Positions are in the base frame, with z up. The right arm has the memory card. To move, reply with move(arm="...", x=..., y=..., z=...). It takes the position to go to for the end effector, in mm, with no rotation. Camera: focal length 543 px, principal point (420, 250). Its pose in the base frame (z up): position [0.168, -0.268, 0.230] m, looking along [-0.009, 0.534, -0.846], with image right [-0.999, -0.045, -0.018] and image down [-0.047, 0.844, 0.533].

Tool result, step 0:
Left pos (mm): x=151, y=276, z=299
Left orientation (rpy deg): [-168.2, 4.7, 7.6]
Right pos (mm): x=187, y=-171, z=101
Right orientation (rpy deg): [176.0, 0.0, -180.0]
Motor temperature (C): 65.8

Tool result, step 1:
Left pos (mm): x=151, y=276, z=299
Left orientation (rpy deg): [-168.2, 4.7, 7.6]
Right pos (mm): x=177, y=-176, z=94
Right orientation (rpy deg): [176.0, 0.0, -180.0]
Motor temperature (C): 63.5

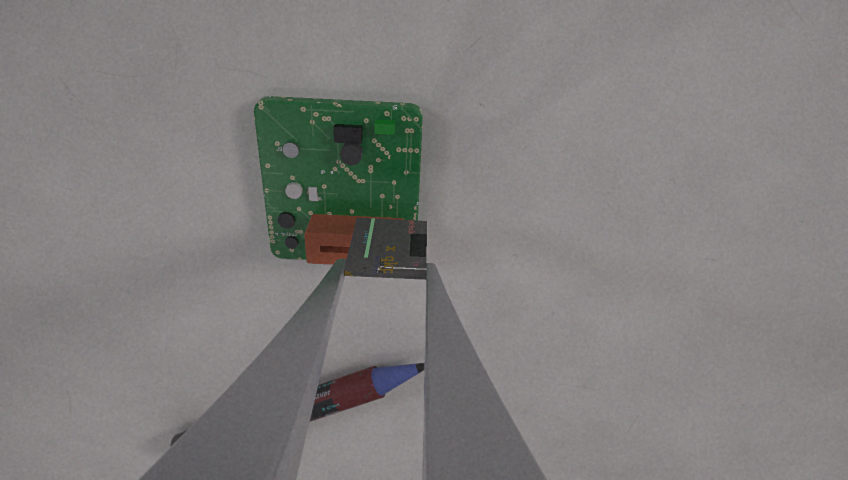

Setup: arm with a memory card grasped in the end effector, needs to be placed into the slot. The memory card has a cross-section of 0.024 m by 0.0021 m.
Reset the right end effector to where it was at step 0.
move(arm="right", x=187, y=-171, z=101)
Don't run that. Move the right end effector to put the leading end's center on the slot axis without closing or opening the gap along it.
move(arm="right", x=191, y=-161, z=94)
